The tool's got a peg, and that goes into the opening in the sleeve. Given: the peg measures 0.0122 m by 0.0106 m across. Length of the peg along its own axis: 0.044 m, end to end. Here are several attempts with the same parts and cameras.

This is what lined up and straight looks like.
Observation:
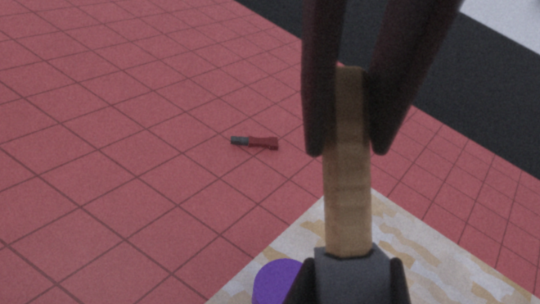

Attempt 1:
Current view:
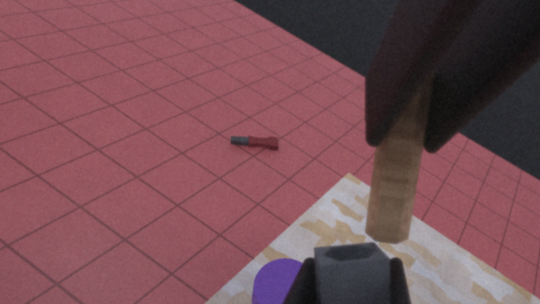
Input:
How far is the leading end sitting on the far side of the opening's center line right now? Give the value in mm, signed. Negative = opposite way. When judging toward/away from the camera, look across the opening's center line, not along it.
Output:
6.0

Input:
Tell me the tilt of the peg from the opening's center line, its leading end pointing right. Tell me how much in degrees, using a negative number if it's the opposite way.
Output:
-8

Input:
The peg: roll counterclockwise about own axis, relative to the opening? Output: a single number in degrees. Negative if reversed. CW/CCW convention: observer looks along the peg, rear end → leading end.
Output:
-18

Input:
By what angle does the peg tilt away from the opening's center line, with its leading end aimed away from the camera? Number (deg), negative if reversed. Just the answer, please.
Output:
4
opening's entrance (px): (349, 252)

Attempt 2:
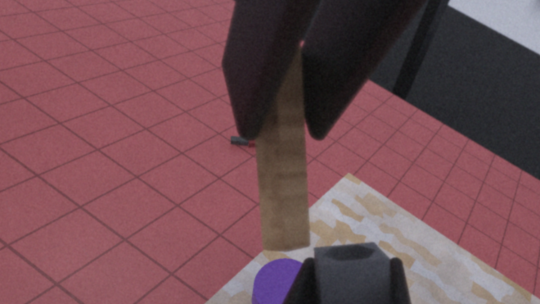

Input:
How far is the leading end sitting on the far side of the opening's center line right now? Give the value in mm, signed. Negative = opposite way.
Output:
-4.3

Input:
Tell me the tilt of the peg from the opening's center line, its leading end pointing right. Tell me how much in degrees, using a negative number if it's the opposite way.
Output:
0

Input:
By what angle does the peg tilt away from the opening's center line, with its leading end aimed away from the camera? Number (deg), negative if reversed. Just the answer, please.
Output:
0
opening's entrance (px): (349, 252)

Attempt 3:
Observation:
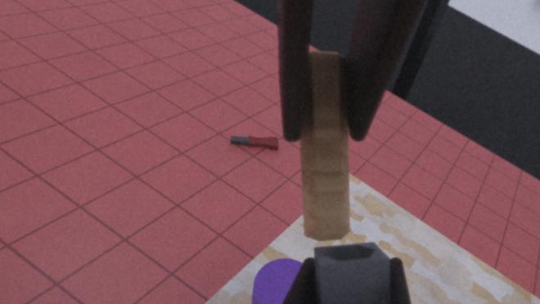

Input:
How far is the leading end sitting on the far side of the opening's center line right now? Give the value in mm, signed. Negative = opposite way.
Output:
3.0

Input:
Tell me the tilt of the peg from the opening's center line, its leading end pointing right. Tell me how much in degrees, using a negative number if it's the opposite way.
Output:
-1

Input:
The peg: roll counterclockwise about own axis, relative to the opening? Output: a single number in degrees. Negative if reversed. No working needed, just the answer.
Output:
2

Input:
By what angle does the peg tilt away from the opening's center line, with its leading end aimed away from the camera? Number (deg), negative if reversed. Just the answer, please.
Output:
2
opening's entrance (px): (349, 252)

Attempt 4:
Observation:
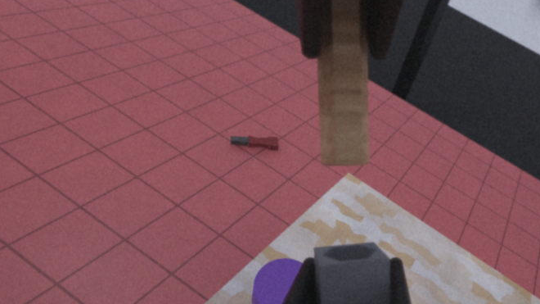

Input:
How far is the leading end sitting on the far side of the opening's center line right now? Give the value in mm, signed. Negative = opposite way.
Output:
0.4

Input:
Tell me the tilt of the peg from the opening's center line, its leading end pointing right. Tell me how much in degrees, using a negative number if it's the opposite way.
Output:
0

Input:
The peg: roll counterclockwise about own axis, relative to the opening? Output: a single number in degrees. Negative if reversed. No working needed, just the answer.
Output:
0

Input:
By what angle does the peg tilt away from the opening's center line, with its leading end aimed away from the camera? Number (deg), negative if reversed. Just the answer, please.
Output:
0
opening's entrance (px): (349, 252)

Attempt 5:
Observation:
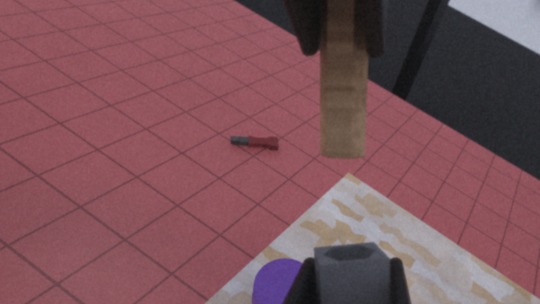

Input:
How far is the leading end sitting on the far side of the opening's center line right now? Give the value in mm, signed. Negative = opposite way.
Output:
6.6

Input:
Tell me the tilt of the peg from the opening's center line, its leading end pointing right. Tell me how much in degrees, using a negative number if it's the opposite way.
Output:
-3

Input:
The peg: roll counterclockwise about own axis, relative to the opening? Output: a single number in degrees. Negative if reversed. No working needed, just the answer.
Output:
-20

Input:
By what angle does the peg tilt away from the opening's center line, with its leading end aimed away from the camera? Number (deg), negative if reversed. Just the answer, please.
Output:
6
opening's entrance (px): (349, 252)
